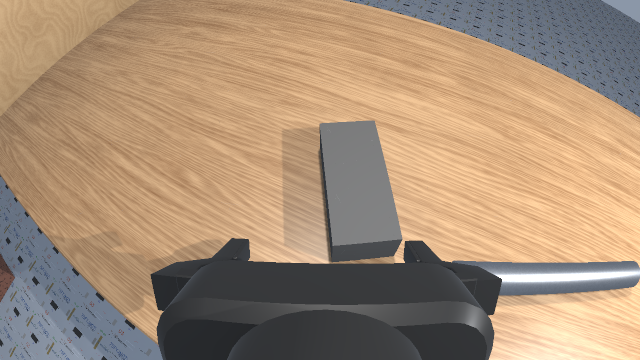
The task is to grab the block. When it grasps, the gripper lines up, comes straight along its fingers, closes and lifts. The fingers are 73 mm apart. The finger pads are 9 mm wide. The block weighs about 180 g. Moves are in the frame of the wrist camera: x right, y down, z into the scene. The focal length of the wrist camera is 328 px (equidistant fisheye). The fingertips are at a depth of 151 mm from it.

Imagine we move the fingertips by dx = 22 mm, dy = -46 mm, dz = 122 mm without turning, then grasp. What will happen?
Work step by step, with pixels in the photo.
Open fingertips: [306, 163] and [392, 164]
Their height above the table: 27 mm
Way in: clear.
The fingers overlap it by 14 mm from their tips.
Width at the pads: 51 mm
Once gripped, the pads press on it about 5° from head-on.
Weight: about 180 g
Center of mass: [355, 186]
The pads can hold that.
Answer: It's held firmly, and lifts cleanly.

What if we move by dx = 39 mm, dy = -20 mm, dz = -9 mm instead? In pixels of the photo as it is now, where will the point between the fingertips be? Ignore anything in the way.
[414, 208]
